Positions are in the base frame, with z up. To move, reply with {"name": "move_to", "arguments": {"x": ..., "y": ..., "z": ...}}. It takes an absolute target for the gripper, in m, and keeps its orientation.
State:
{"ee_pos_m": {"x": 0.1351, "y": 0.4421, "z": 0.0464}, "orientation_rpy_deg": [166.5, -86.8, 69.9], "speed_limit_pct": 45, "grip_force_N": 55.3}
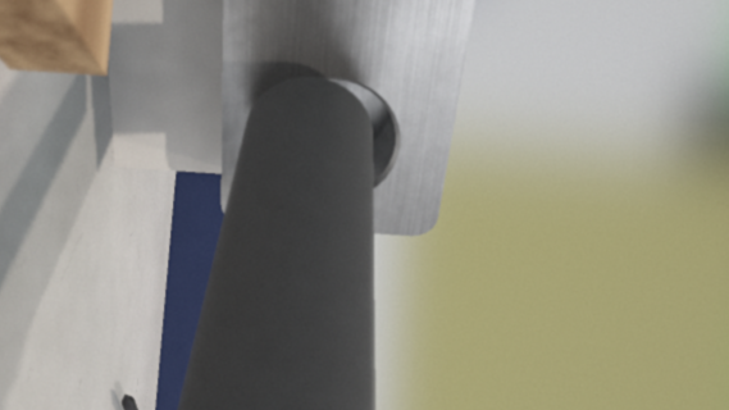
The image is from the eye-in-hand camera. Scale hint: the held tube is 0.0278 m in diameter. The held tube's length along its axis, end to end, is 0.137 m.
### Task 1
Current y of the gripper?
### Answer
0.4421 m
